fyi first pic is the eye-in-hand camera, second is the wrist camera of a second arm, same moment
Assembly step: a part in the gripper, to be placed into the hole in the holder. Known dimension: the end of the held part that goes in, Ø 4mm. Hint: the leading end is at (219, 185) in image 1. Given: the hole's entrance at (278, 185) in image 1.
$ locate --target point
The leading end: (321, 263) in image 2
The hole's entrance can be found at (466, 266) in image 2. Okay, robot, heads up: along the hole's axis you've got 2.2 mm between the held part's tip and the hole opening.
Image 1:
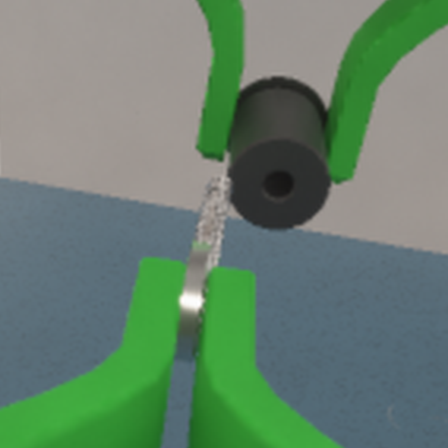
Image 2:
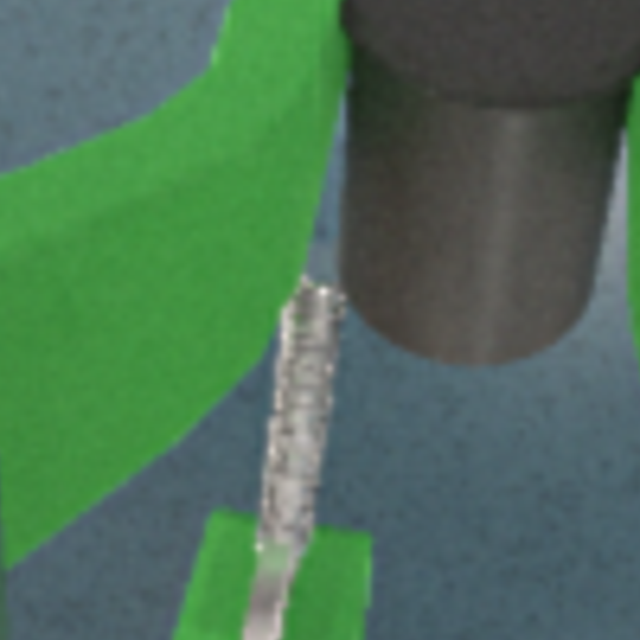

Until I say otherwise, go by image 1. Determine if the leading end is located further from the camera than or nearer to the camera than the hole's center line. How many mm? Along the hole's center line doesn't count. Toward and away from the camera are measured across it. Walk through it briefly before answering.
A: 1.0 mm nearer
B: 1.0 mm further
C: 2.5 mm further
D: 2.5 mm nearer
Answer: Image 1: leading end at (219, 185), hole at (278, 185)
Image 2: leading end at (321, 263), hole at (466, 266)
Let g be the gap along the axis, d the offset away from image 1's camera, and s the offset to the right in image 1
s ≈ -9.1 mm
In image 1 it looks -0.6 mm out along the axis: 0.44 g + 0.89 d + 0.07 s = -0.6
In image 2 it looks 1.0 mm out along the axis: 0.67 g - 0.73 d + 0.13 s = 1.0
Solving: g = 2.1 mm, d = -1.0 mm
So: A
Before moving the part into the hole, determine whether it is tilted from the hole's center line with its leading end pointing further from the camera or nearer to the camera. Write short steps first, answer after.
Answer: Leading end at (219, 185)
30 mm back along its center line: (198, 284)
If it were straight, that would be at (210, 292)
The difference has a component of 7.5 px nearer to the camera
At about 6.79 px/mm, that's 7.5 / 6.79 = 1.1 mm
Its back end leans asin(1.1 / 30) = 2° that way, so its leading end points further from the camera
So: further
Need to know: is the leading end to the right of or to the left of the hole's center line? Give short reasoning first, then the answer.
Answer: Leading end at (219, 185), hole at (278, 185)
Gap along the axis ≈ 2.2 mm
Pushed straight in, it lands at (220, 179)
Its miss has a component of 58.3 px to the left
Scale that way ≈ 6.38 px/mm
Offset = 58.3 / 6.38 = 9.1 mm
So: left
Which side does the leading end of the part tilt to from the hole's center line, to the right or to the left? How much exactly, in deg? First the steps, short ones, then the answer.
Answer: Leading end at (219, 185)
30 mm back along its center line: (198, 284)
If it were straight, that would be at (210, 292)
The difference has a component of 12.1 px to the left
At about 8.04 px/mm, that's 12.1 / 8.04 = 1.5 mm
Its back end leans asin(1.5 / 30) = 3° that way, so its leading end points to the right
So: right, 3 degrees
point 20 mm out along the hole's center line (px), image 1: (281, 250)
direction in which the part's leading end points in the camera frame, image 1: [0.12, -0.49, 0.86]
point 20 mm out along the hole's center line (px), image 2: (440, 460)
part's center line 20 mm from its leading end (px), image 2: (294, 459)
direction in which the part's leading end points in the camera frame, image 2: [0.16, -0.80, -0.57]
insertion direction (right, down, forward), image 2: [0.11, -0.80, -0.60]
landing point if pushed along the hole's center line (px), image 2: (323, 240)
